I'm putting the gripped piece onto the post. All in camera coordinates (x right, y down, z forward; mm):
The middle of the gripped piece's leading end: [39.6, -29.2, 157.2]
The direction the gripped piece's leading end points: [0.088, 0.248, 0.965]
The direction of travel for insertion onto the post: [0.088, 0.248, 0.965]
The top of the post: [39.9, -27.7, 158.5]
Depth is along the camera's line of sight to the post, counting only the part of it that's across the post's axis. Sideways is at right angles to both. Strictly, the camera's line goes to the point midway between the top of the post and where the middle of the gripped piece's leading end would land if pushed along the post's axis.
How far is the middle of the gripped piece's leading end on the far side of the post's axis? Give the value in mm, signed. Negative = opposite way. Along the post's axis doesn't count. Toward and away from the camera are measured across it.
+1.0
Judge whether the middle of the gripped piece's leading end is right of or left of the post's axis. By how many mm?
0.6 mm left
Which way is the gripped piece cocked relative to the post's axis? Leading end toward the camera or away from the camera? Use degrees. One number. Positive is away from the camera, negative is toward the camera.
0
